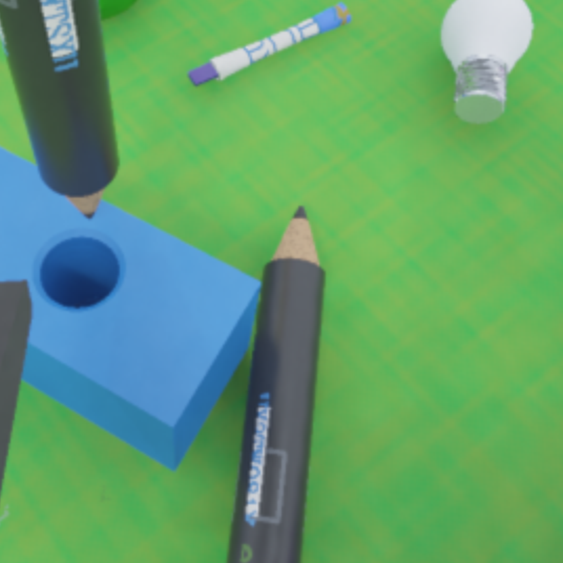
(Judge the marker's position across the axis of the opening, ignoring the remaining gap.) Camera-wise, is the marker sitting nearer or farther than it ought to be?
farther
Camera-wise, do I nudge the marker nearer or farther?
nearer
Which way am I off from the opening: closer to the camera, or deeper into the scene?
Deeper into the scene.
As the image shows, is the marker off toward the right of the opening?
Yes
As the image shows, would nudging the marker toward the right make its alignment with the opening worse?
Yes
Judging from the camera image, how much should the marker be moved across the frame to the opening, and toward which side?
4 mm toward the left
